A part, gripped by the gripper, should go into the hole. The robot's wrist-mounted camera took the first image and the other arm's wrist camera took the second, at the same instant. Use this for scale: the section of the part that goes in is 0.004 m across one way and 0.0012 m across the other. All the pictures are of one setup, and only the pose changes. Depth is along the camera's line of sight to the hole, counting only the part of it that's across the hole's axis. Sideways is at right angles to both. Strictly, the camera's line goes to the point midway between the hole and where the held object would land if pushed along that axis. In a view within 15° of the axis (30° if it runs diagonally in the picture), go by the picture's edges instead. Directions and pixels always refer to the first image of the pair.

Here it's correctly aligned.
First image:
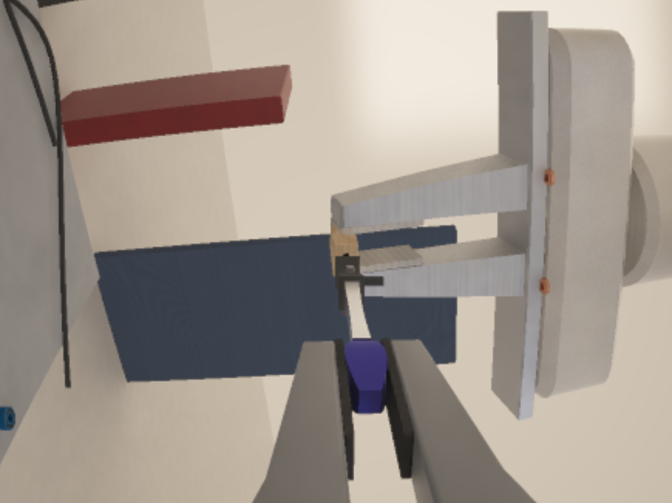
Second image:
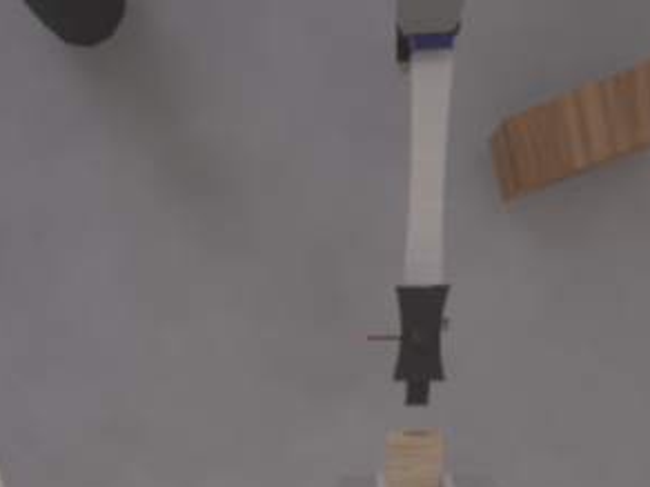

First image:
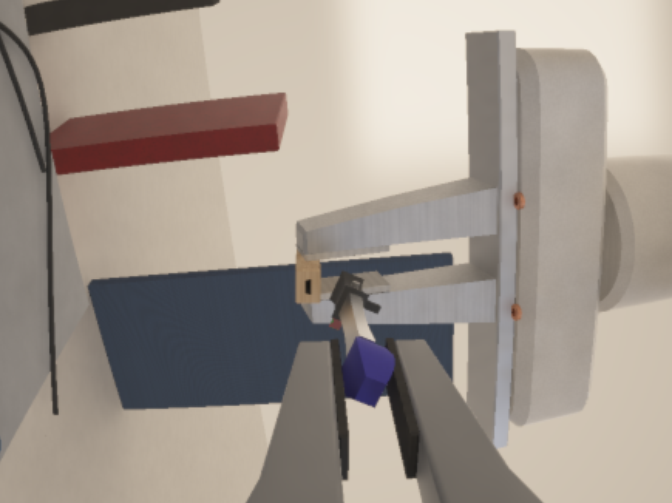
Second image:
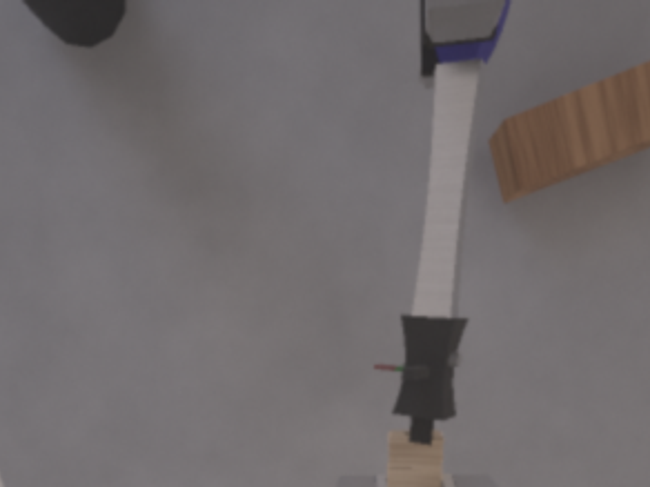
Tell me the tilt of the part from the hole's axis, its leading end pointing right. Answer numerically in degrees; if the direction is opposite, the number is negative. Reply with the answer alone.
-0.5

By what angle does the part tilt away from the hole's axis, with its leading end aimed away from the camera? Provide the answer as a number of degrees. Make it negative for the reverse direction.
+3.4

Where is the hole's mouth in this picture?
(308, 287)

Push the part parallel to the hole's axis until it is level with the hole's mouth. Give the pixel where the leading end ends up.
(345, 284)

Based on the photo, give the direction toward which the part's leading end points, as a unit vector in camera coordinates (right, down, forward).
[-0.04, -0.24, 0.97]

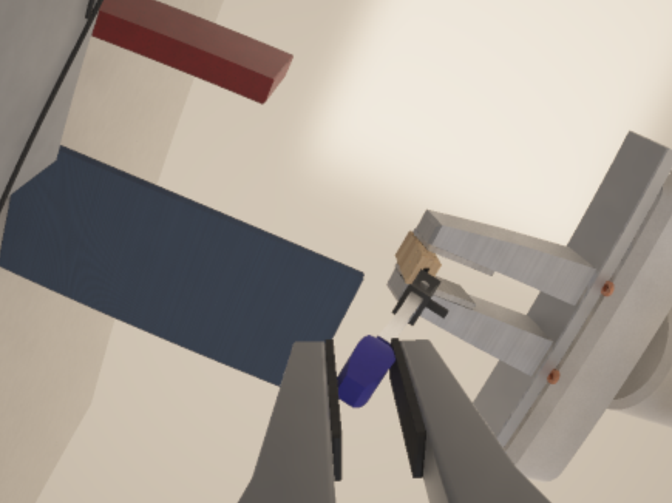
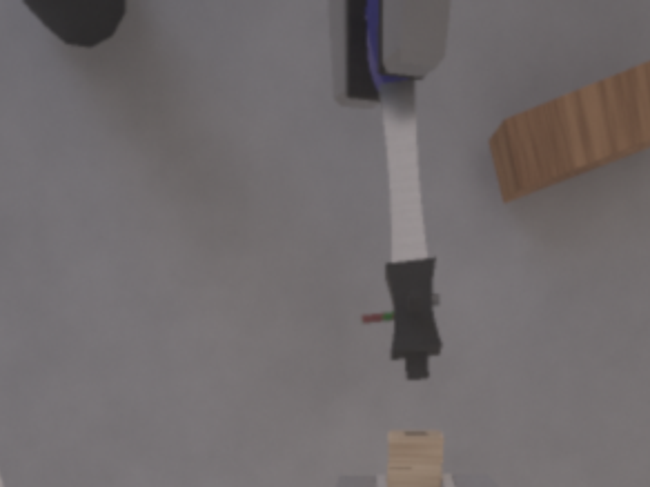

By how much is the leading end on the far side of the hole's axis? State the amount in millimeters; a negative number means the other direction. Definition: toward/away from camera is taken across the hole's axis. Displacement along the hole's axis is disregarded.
-0.8

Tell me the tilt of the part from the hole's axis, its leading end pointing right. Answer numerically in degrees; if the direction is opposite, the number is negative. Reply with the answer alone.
+15.9

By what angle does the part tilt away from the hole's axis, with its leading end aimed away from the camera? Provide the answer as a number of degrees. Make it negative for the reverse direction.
+13.3

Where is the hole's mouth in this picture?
(423, 273)

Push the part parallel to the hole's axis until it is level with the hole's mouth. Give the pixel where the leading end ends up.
(420, 272)

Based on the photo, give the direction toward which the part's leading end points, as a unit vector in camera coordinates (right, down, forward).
[0.31, -0.24, 0.92]

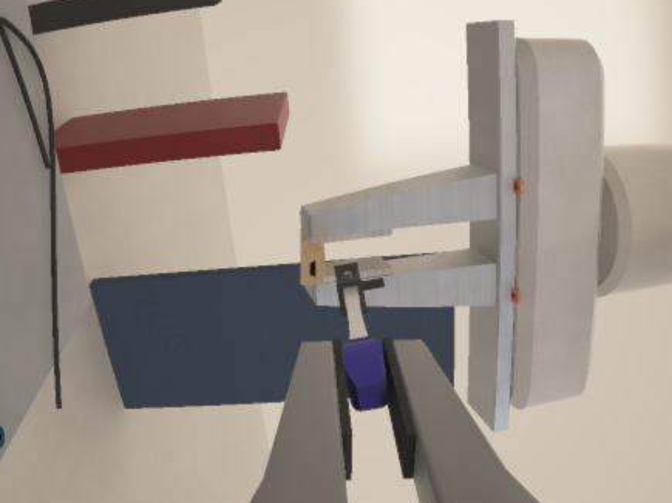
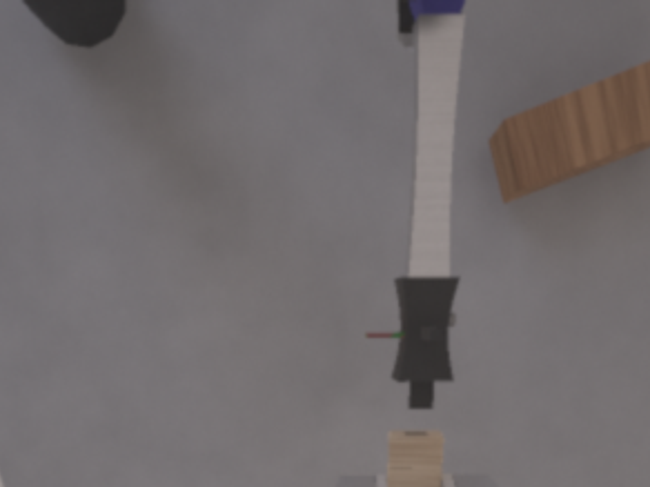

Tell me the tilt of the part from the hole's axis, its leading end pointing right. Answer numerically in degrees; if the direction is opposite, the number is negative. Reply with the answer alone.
+0.2

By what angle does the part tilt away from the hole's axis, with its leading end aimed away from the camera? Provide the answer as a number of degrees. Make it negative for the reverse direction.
+0.1

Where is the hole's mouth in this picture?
(312, 268)

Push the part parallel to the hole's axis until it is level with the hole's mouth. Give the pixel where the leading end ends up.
(346, 268)

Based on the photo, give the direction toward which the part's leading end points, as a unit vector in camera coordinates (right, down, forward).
[-0.03, -0.29, 0.96]

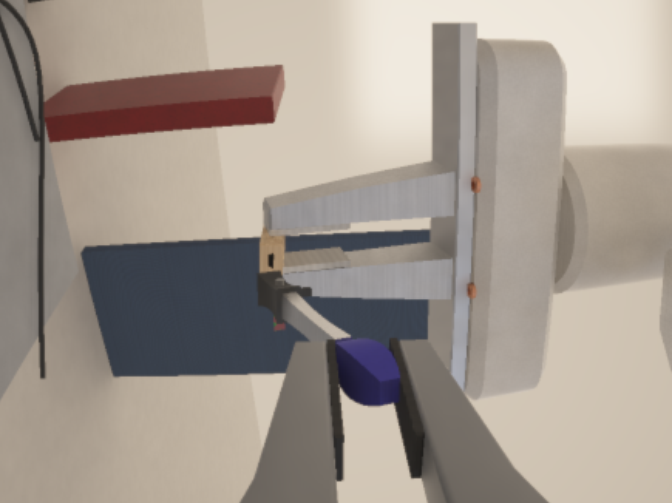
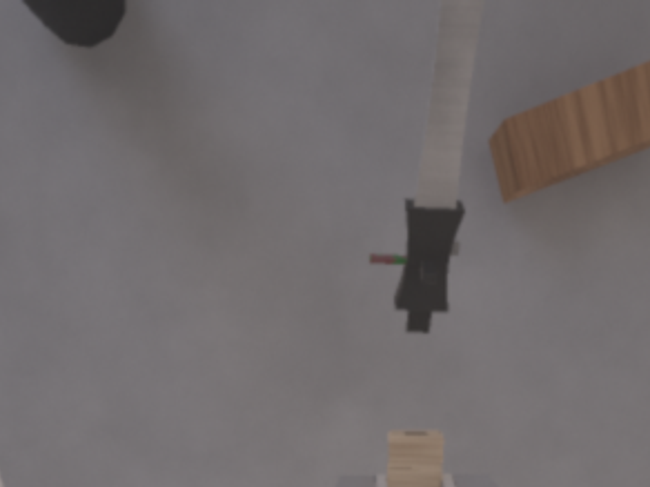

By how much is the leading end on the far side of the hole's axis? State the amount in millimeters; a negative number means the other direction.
+0.6

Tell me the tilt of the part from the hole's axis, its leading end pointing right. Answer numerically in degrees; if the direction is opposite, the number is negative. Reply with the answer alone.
-20.0

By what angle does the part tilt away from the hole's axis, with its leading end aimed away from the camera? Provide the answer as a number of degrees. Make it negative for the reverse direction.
+7.4

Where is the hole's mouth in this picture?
(270, 260)

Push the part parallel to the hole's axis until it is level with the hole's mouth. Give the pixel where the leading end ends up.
(267, 262)

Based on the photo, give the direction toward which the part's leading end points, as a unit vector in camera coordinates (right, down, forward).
[-0.39, -0.25, 0.89]

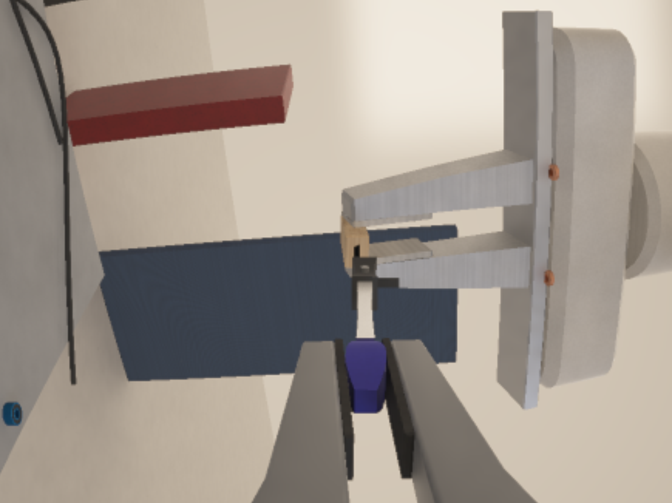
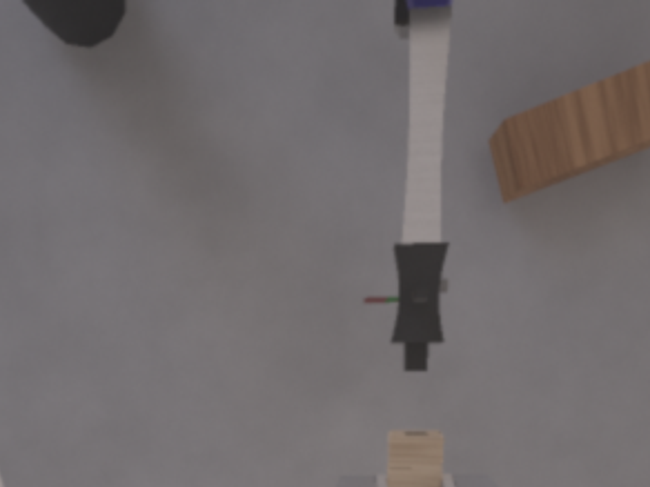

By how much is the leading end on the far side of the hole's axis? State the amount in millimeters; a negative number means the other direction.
+0.8

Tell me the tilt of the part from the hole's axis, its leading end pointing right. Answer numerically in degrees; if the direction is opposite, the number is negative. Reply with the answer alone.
+4.2

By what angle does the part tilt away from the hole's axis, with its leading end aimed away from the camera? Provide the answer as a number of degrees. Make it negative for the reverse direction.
+1.2

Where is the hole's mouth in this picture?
(356, 252)

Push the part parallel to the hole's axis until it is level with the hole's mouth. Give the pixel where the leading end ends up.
(361, 254)

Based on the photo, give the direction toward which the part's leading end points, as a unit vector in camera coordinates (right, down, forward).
[0.04, -0.33, 0.94]
